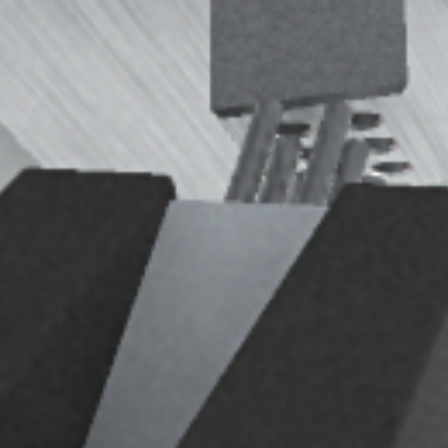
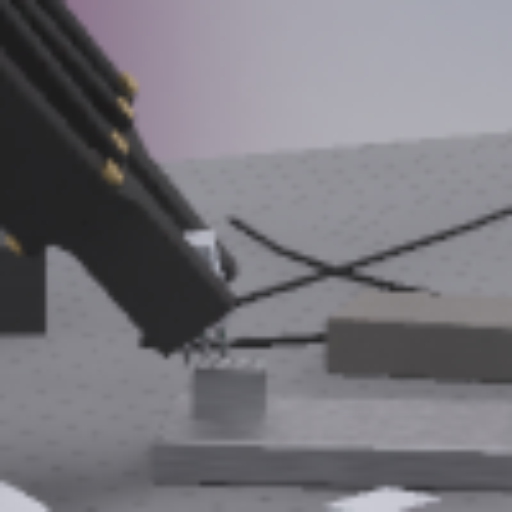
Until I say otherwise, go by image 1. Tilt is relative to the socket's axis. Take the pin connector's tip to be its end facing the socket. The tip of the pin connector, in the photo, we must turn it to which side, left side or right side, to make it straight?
left
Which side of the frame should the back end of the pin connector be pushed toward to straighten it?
Right
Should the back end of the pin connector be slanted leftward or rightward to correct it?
It should be slanted rightward.
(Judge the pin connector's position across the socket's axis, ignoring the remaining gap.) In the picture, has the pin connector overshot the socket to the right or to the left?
It has overshot to the left.
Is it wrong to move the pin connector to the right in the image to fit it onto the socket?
No
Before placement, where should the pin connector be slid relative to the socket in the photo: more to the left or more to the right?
It should be slid more to the right.
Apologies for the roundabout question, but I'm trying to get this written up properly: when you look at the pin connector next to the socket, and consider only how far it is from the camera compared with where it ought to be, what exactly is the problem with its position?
It's too close to the camera
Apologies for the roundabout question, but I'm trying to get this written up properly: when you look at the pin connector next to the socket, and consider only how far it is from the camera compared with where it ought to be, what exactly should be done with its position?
Move it farther from the camera
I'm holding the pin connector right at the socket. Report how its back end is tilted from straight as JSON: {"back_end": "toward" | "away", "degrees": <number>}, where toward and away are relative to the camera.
{"back_end": "toward", "degrees": 7}
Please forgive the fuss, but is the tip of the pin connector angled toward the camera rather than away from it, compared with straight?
No
